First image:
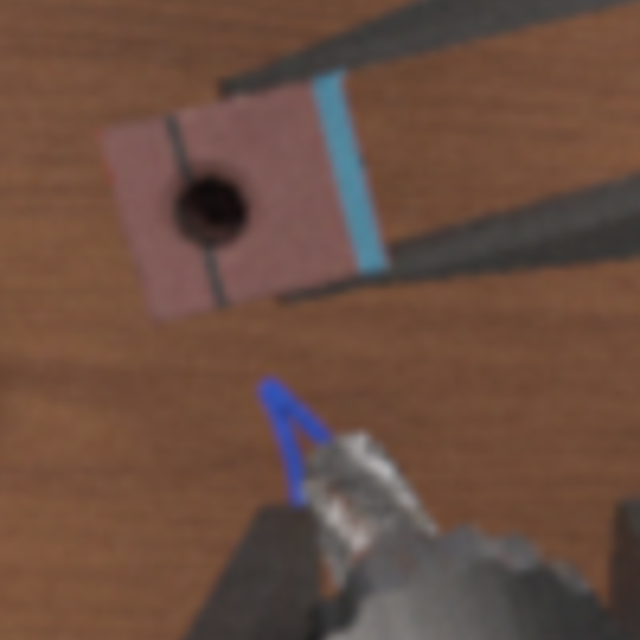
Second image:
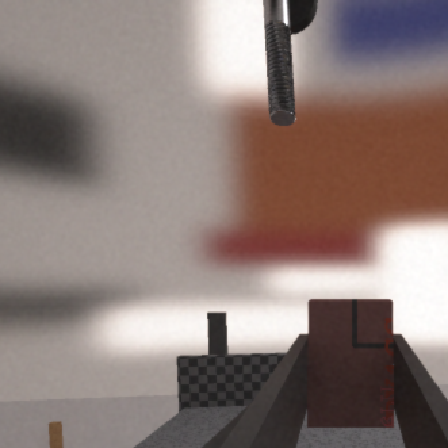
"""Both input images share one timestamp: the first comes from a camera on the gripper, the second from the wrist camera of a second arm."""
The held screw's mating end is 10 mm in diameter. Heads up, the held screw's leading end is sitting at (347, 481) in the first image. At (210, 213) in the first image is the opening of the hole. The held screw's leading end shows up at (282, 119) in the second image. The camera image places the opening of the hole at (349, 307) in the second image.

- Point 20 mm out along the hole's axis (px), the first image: (202, 225)
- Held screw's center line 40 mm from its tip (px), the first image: (416, 613)
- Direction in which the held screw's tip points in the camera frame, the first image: [-0.23, -0.24, 0.94]
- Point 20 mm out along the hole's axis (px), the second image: (349, 257)
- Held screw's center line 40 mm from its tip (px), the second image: (276, 12)
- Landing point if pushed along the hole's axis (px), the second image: (279, 303)
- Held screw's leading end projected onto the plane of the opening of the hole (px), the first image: (333, 366)
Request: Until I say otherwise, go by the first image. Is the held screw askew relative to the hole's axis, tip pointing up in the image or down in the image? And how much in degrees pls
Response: Up, 2.0 deg
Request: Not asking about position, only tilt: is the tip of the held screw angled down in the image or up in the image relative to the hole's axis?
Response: Up
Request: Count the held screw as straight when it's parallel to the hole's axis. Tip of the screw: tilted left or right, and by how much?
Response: Left by 6.1°
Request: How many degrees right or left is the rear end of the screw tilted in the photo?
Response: 6.1° right.
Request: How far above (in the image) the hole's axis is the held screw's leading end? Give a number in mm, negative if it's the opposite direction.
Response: -21.9
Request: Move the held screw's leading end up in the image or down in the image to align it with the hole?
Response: Up
